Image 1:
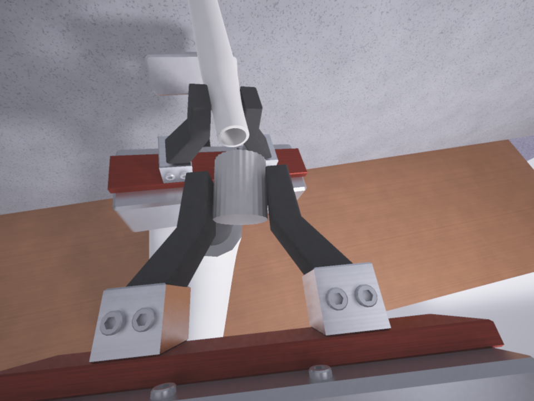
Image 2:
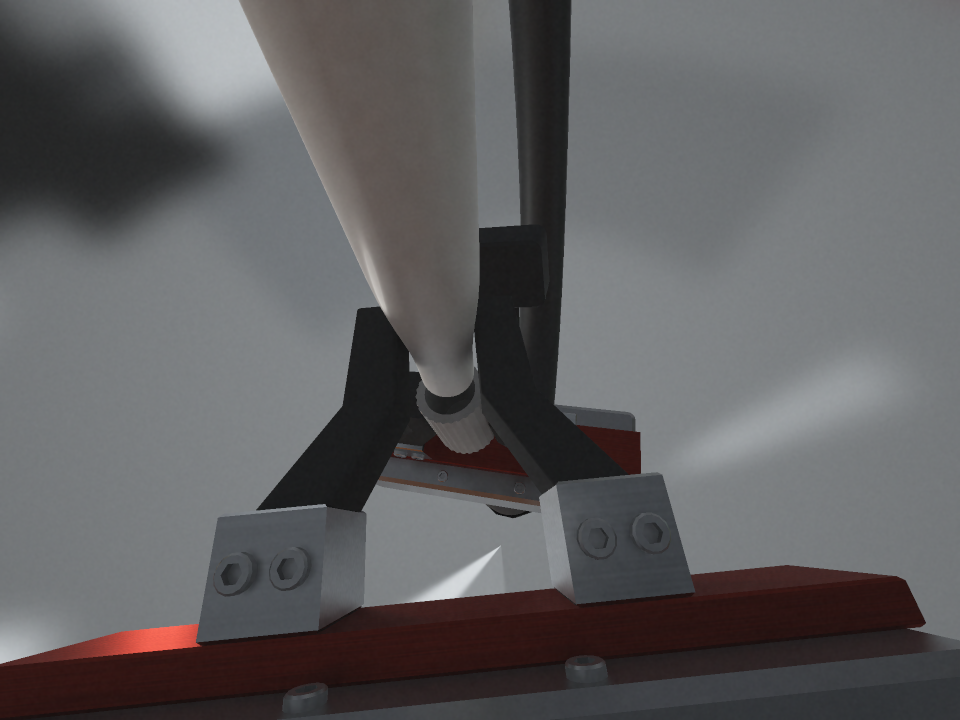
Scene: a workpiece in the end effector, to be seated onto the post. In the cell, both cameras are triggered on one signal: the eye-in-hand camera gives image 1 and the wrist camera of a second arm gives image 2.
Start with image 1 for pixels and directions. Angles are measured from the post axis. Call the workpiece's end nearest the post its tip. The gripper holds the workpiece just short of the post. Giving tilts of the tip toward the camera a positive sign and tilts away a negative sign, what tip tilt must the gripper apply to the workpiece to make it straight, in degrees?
-6°

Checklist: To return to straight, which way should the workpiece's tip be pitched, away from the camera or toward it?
The tip should be pitched 6° away from the camera.

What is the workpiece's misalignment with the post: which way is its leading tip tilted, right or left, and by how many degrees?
Right, 12 degrees

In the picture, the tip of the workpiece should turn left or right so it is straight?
left

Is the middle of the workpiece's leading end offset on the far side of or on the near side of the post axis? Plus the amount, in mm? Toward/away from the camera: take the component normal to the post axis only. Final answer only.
0.4 mm to the far side
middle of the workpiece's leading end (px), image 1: x=240, y=162
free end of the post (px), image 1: x=233, y=137
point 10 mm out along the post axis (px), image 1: x=237, y=155
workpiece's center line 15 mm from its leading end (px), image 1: x=240, y=196
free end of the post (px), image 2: x=447, y=372
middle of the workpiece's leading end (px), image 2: x=449, y=390
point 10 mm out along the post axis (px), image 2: x=450, y=385
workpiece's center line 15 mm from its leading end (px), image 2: x=461, y=412
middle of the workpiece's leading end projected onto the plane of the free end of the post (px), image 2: x=445, y=373
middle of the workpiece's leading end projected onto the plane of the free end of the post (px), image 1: x=235, y=137
